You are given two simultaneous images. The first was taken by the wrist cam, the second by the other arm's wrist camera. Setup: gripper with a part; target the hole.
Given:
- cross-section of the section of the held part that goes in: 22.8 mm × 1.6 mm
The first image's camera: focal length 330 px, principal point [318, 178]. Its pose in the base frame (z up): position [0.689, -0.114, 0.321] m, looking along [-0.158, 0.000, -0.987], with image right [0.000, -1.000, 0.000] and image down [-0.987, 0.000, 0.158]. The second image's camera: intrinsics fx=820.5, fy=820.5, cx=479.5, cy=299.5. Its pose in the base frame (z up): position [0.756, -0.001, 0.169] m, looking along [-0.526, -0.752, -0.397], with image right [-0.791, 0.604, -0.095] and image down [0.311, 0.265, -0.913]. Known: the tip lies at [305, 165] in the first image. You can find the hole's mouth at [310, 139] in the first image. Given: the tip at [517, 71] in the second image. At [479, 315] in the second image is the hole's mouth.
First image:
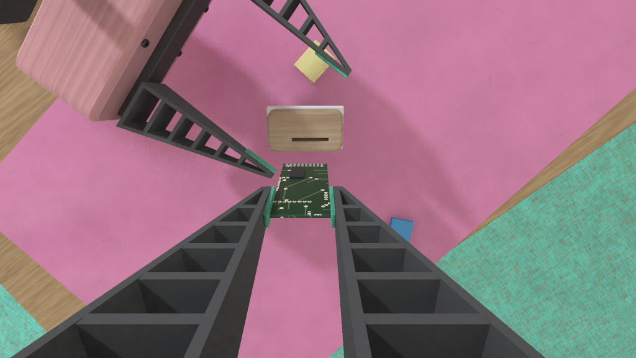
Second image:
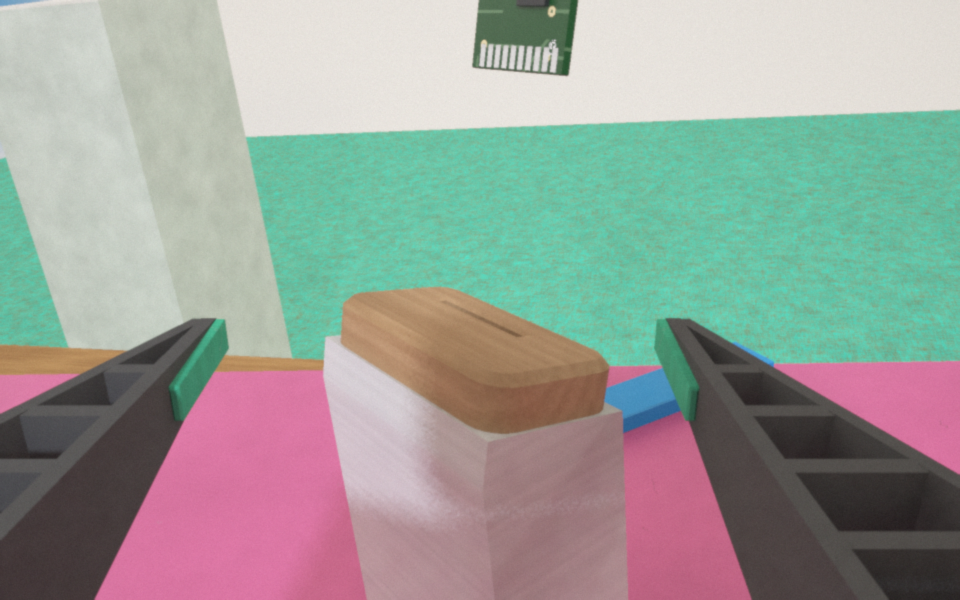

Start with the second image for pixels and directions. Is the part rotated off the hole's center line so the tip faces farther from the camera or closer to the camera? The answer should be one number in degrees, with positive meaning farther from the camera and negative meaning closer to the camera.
0

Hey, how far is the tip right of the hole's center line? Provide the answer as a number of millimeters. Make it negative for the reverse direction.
+1.8

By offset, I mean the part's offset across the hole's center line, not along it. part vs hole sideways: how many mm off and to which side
1.8 mm, right
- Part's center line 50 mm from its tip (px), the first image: [300, 212]
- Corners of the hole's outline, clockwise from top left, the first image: [291, 138], [328, 138], [328, 141], [291, 141]
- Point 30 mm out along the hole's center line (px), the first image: [308, 155]
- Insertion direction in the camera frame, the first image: [0.00, -0.40, 0.92]
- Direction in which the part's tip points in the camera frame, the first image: [0.00, -0.40, 0.92]
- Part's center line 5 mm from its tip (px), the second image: [520, 39]
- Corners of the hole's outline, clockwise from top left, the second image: [437, 298], [446, 297], [527, 334], [517, 336]
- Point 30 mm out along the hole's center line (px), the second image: [498, 143]
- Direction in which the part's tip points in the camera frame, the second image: [-0.10, 0.96, 0.25]
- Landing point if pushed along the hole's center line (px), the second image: [489, 317]
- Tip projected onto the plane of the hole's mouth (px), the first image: [307, 141]
